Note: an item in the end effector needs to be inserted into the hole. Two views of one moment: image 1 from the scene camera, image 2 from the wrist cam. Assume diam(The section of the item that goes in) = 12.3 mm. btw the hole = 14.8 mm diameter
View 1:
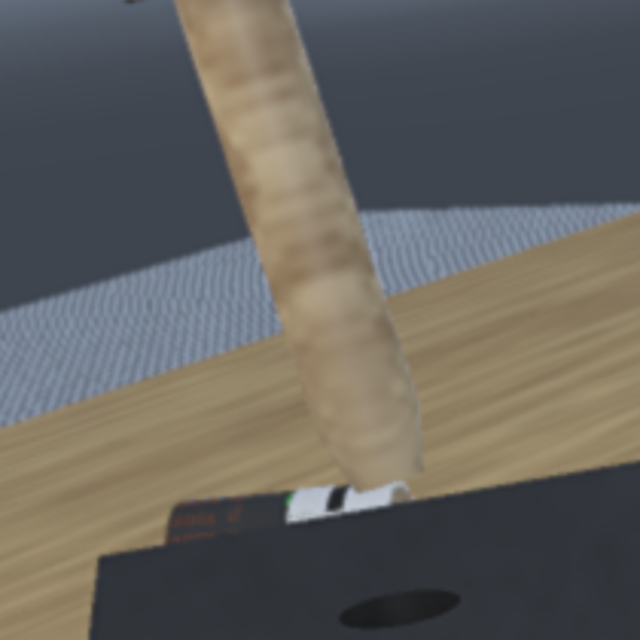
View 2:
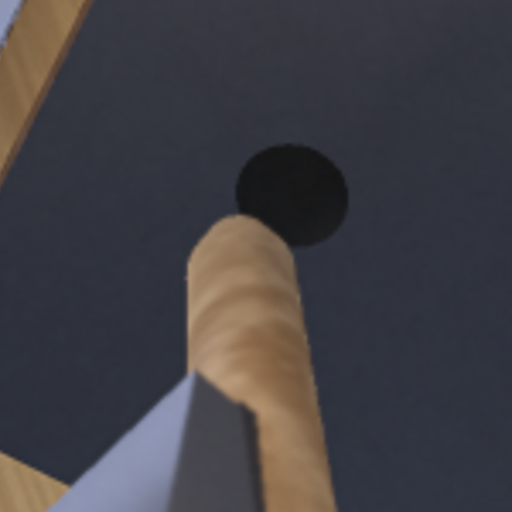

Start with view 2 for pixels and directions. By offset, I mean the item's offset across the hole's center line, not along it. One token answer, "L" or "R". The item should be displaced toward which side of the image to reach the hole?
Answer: R
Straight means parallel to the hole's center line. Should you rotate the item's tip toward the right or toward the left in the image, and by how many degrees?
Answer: Toward the right, 10°
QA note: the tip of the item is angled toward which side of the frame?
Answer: Left
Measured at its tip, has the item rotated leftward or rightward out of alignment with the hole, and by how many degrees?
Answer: Leftward, 10°
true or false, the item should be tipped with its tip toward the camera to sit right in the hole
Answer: true
